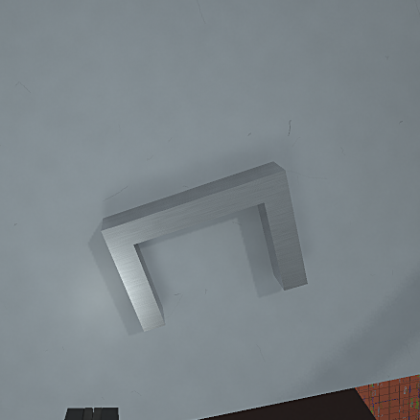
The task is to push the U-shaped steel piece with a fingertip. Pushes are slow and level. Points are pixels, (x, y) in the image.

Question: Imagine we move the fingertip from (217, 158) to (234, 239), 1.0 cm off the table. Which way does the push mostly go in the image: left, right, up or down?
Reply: down

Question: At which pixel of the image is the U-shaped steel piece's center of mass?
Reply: (200, 236)

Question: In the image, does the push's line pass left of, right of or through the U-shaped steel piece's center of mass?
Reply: Right of it

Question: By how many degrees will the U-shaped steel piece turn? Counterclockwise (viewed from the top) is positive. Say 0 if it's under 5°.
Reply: -29
